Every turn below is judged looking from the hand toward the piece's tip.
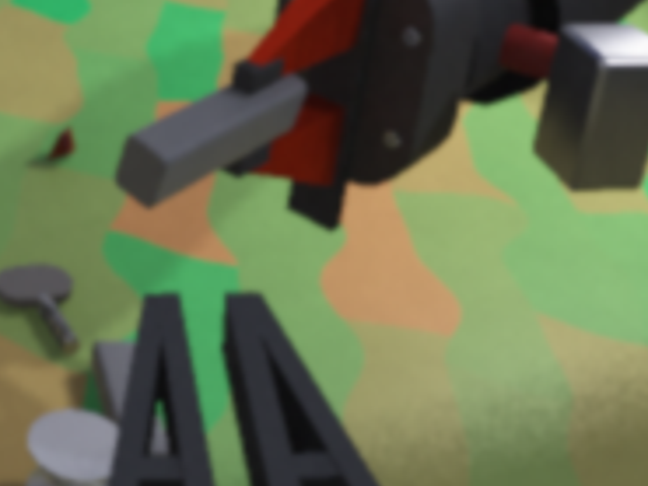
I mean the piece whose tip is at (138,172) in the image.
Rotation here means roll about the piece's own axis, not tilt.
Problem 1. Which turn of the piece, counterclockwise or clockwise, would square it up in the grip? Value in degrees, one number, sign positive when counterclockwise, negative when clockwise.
-11
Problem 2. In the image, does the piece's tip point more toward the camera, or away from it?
Toward
